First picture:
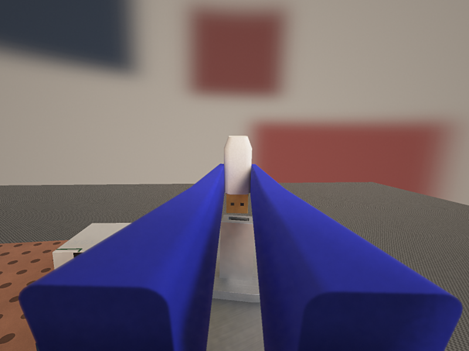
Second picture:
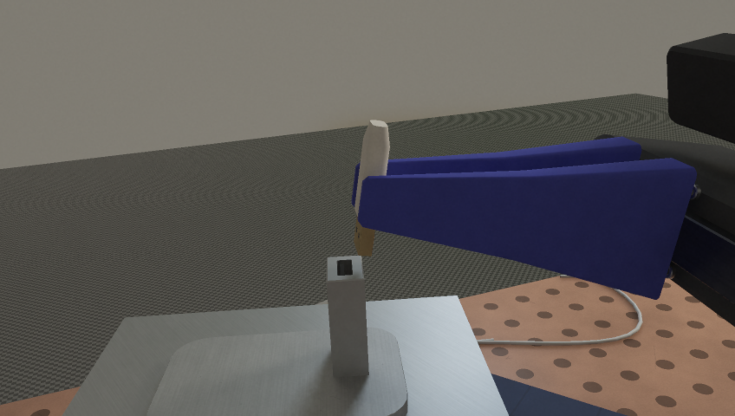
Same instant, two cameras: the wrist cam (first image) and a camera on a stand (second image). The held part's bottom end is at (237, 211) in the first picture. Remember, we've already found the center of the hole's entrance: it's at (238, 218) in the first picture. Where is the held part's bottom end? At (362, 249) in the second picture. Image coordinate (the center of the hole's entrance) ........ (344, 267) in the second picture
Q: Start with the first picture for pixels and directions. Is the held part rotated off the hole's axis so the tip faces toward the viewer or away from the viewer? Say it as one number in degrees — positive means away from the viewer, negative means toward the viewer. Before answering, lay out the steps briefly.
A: If it were straight, the held part would be seen about 71° from end-on
It's seen about 62° from end-on
Its back end leans 71 - 62 = 9° toward the viewer, so its tip points away from the viewer
Answer: 9

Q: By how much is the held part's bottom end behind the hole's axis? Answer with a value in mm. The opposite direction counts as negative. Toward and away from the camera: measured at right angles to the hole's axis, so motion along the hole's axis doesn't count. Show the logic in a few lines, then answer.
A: The first picture: tip at (237, 211), hole at (238, 218)
The second picture: tip at (362, 249), hole at (344, 267)
Let g be the gap along the axis, d the offset away from the first picture's camera, and s the offset to the right in the first picture
s ≈ -1.1 mm
In the first picture it looks 4.0 mm out along the axis: 0.94 g + 0.35 d = 4.0
In the second picture it looks 6.2 mm across the axis (right is positive): -1.0 d - 0.07 s = 6.2
Solving: g = 6.5 mm, d = -6.1 mm
Answer: -6.1

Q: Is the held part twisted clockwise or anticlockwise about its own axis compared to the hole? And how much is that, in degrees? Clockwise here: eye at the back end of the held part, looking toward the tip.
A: Anticlockwise, 5 degrees
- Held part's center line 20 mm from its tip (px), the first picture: (237, 178)
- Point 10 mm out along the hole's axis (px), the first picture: (239, 202)
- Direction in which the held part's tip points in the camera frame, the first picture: [0.00, 0.94, 0.34]
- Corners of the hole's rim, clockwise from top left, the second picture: (336, 260), (351, 259), (352, 274), (337, 275)
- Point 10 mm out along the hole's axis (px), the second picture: (343, 239)
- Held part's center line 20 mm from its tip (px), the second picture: (369, 191)
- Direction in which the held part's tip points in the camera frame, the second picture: [-0.12, 0.94, 0.32]
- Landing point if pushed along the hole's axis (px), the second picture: (363, 267)
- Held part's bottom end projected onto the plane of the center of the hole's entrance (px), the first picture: (236, 222)
